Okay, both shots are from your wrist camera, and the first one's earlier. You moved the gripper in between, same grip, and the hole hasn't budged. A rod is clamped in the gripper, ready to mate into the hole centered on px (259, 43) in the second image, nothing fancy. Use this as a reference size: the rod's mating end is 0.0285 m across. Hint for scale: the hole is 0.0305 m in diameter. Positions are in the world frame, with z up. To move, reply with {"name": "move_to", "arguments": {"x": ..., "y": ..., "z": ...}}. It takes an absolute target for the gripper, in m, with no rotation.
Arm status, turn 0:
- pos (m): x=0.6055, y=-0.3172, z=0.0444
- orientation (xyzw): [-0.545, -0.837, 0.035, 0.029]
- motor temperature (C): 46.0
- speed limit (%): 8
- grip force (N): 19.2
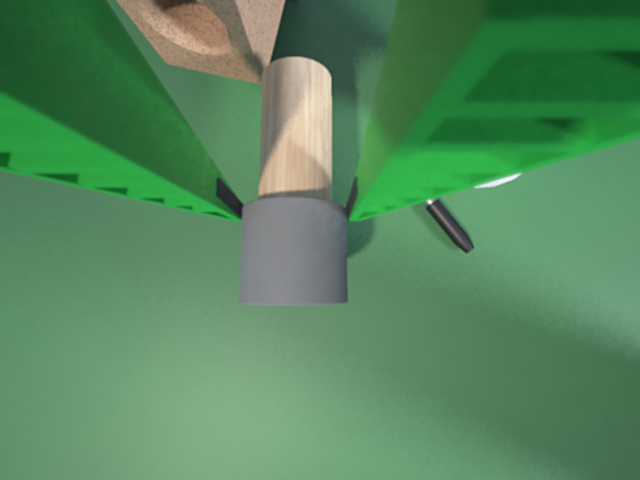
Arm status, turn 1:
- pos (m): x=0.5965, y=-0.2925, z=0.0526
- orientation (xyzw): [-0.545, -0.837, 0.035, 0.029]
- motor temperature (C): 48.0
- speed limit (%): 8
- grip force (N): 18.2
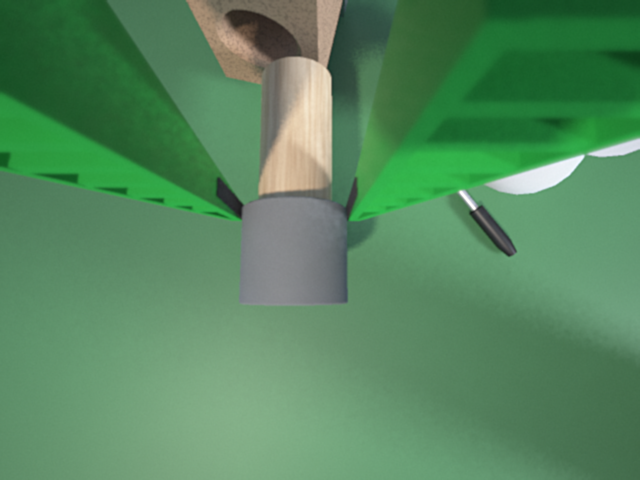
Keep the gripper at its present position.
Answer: {"name": "move_to", "arguments": {"x": 0.5965, "y": -0.2925, "z": 0.0526}}
